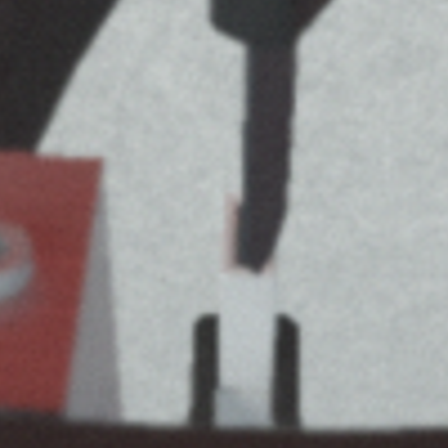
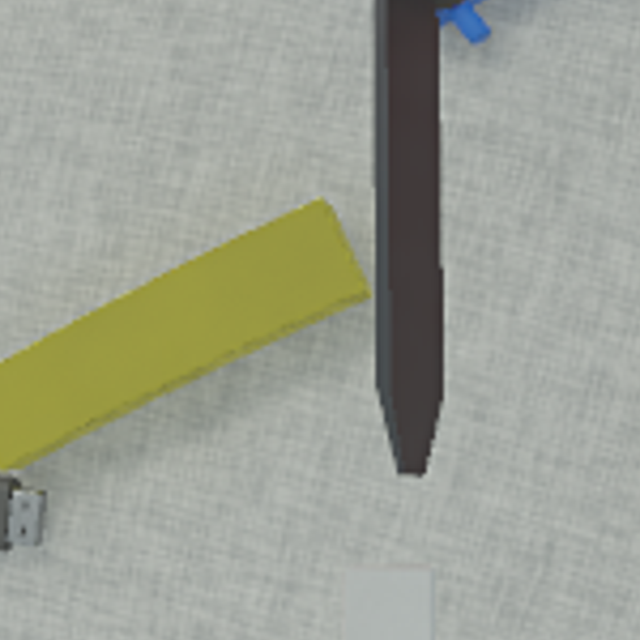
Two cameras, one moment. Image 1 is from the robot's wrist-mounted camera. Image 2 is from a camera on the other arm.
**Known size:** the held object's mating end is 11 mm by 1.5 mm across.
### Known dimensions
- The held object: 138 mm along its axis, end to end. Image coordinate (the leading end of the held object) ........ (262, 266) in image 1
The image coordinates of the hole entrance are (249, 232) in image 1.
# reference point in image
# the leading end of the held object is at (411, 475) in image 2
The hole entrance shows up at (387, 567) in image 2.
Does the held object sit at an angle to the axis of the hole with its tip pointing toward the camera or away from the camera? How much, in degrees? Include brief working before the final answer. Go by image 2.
Tip at (411, 475)
30 mm back along its center line: (409, 177)
If it were straight, that would be at (407, 180)
The difference has a component of 3.8 px toward the camera
At about 3.24 px/mm, that's 3.8 / 3.24 = 1.2 mm
Its tail end leans asin(1.2 / 30) = 2° that way, so its tip points away from the camera
Final answer: away, 2 deg
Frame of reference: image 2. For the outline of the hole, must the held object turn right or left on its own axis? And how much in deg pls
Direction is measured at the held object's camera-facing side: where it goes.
right, 31 deg
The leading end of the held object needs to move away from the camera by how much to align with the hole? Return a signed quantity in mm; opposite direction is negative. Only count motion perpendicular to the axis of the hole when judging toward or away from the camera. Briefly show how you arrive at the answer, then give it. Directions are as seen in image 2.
Image 2: tip at (411, 475), hole at (387, 567)
Image 1: tip at (262, 266), hole at (249, 232)
Let g be the gap along the axis, d the offset away from image 2's camera, and s the offset to the right in image 2
s ≈ 2.5 mm
In image 2 it looks 8.9 mm out along the axis: 1.0 g - 0.02 d = 8.9
In image 1 it looks -5.1 mm out along the axis: 0.65 g + 0.76 d - 0.02 s = -5.1
Solving: g = 8.6 mm, d = -14.0 mm
Final answer: +14.0
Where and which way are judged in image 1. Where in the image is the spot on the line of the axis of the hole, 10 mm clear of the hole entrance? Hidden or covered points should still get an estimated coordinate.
(250, 191)
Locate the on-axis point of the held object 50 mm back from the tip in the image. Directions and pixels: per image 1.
(274, 20)
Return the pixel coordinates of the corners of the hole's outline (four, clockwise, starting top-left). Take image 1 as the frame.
(237, 201), (262, 202), (261, 265), (235, 264)
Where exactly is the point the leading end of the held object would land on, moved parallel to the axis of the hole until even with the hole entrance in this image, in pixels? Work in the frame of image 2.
(411, 564)
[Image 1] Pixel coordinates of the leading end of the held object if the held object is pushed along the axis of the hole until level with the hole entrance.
(261, 301)
